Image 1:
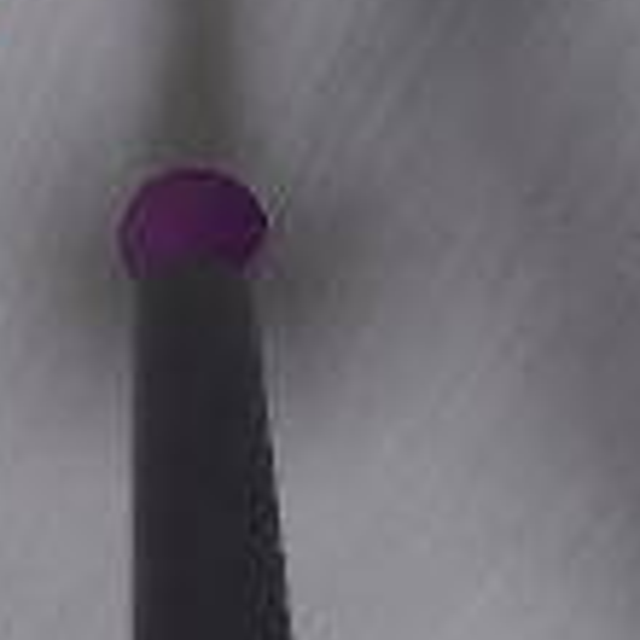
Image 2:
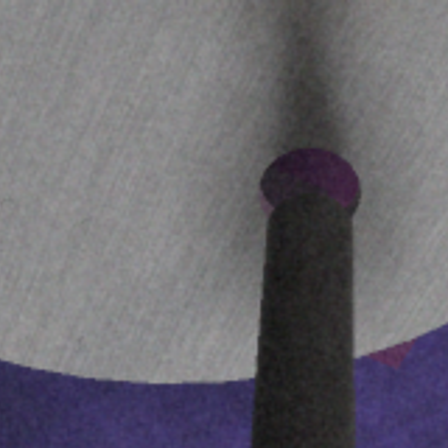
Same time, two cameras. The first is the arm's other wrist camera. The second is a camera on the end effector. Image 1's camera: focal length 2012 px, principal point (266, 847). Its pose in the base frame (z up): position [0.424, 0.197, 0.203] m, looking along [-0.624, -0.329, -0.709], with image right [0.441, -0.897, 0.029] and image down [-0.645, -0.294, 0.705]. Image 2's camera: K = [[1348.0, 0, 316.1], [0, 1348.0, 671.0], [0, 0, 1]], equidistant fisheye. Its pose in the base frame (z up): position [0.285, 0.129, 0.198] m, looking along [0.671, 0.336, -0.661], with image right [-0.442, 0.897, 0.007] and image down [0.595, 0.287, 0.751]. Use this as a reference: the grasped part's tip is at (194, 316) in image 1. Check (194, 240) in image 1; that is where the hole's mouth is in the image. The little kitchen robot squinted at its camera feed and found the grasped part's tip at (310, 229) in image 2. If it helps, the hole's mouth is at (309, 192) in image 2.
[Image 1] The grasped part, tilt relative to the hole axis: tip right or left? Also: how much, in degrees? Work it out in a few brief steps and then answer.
Tip at (194, 316)
30 mm back along its center line: (206, 527)
If it were straight, that would be at (196, 553)
The difference has a component of 9.7 px right
At about 15.34 px/mm, that's 9.7 / 15.34 = 0.6 mm
Its rear end leans asin(0.6 / 30) = 1° that way, so its tip points left
Answer: 1° left
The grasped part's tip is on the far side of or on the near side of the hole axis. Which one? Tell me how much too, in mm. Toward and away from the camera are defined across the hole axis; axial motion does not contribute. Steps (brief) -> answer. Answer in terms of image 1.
Image 1: tip at (194, 316), hole at (194, 240)
Image 2: tip at (310, 229), hole at (309, 192)
Let g be the gap along the axis, d the offset away from image 1's camera, and s the offset to the right in image 1
s ≈ 0.0 mm
In image 1 it looks 5.6 mm out along the axis: 0.47 g + 0.88 d = 5.6
In image 2 it looks 4.1 mm out along the axis: 0.47 g - 0.88 d - 0.02 s = 4.1
Solving: g = 10.3 mm, d = 0.9 mm
Answer: 0.9 mm to the far side
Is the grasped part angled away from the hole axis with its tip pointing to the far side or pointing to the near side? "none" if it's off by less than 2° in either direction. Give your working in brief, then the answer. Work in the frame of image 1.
If it were straight, the grasped part would be seen about 30° from end-on
It's seen about 26° from end-on
Its rear end leans 30 - 26 = 4° to the near side, so its tip points to the far side
Answer: Far side
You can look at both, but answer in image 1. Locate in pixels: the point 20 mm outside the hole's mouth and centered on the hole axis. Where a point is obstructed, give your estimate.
(195, 375)
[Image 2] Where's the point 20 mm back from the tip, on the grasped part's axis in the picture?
(306, 339)
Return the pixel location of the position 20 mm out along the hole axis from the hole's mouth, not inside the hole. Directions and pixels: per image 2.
(310, 281)
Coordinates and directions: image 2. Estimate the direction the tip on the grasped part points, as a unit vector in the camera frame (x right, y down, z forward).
[0.02, -0.79, 0.61]
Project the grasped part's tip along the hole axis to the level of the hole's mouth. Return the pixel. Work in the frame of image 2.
(309, 186)
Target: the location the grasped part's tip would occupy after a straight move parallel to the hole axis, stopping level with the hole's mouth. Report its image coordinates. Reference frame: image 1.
(194, 250)
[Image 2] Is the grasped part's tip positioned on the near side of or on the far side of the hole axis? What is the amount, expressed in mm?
0.8 mm to the near side
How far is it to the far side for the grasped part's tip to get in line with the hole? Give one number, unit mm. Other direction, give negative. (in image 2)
0.8
